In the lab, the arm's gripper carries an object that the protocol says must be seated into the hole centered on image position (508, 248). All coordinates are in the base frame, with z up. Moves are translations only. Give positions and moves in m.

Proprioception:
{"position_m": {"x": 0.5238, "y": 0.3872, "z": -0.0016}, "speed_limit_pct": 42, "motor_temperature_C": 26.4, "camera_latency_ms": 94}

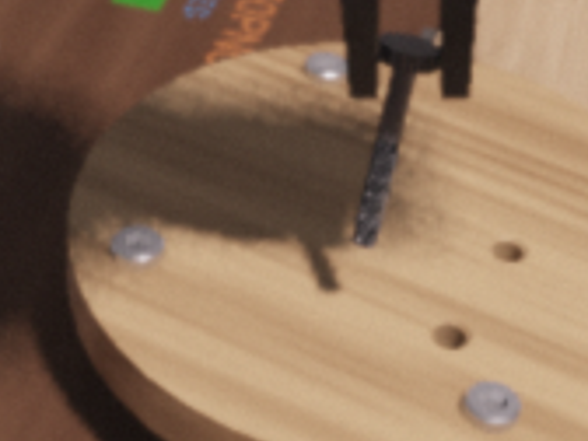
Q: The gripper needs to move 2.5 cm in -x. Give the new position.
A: {"x": 0.4988, "y": 0.3872, "z": -0.0016}
